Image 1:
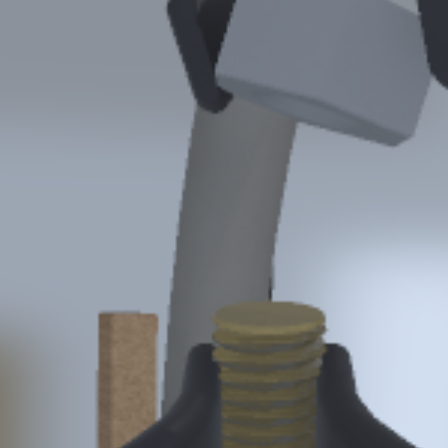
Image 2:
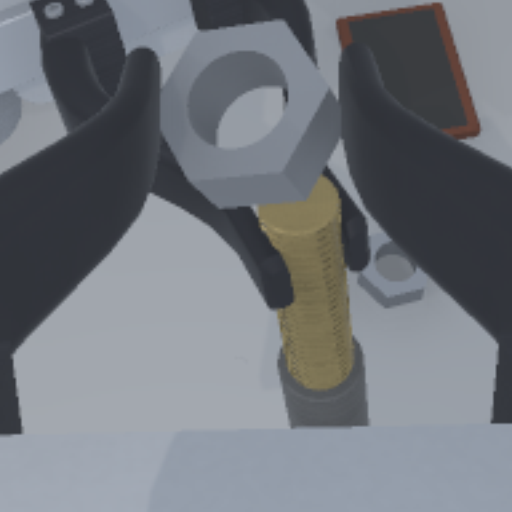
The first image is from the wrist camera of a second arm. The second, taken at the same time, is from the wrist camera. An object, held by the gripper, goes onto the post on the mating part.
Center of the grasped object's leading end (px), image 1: [309, 112]
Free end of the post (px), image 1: [268, 313]
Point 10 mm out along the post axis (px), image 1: [268, 239]
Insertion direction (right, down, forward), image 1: [0.00, 0.94, 0.33]
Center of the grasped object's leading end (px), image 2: [263, 131]
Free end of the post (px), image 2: [297, 200]
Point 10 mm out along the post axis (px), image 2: [292, 166]
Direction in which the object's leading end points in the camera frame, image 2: [0.31, 0.40, 0.86]
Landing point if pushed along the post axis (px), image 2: [279, 223]
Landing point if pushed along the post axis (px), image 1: [307, 308]

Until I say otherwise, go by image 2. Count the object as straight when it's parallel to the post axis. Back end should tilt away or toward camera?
away

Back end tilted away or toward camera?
toward

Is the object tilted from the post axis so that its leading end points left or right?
Right

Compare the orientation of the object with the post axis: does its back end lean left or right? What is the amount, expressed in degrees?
Left, 13.3 deg

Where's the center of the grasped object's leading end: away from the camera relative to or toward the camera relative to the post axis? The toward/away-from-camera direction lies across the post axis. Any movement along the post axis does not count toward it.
Toward

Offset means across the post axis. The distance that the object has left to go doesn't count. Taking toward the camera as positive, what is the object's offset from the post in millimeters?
4.5 mm

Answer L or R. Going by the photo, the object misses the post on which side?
L

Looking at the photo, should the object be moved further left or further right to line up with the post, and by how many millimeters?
Further right, 4.0 mm

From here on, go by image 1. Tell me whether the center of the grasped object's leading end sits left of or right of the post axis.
Right

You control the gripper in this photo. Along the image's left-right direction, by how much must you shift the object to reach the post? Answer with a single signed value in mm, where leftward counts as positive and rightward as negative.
+5.2 mm
